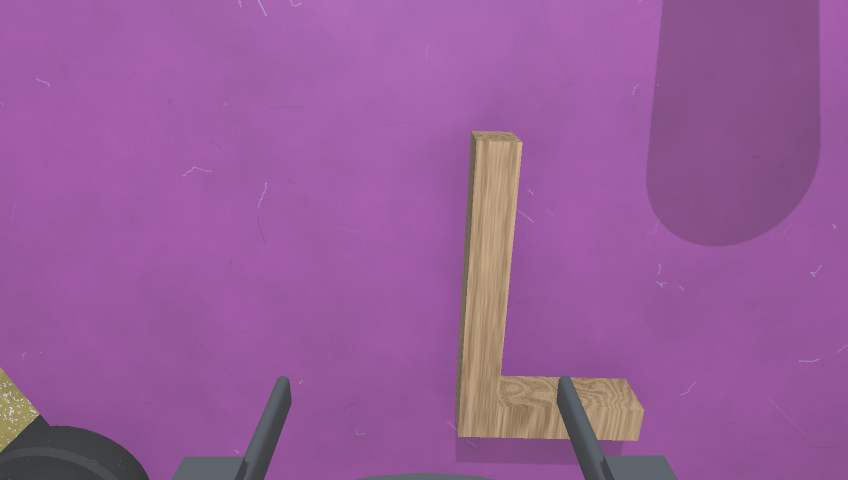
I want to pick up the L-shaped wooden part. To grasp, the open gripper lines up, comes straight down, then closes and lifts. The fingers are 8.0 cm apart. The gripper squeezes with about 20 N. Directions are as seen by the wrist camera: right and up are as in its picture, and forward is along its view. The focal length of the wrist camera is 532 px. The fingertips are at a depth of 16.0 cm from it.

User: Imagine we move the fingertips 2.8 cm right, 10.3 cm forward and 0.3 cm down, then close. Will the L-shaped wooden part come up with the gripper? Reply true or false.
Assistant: true

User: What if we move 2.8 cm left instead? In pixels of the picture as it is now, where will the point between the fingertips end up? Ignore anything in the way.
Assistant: (330, 389)

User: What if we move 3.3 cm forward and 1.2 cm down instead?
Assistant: (424, 395)

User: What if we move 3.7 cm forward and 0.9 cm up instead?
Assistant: (424, 335)

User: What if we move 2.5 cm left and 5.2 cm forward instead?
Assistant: (361, 353)

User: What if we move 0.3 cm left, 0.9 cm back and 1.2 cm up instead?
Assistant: (412, 356)

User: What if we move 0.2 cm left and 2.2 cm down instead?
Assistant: (418, 462)

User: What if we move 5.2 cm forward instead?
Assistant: (424, 352)

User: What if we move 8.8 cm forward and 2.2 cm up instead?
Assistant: (424, 290)
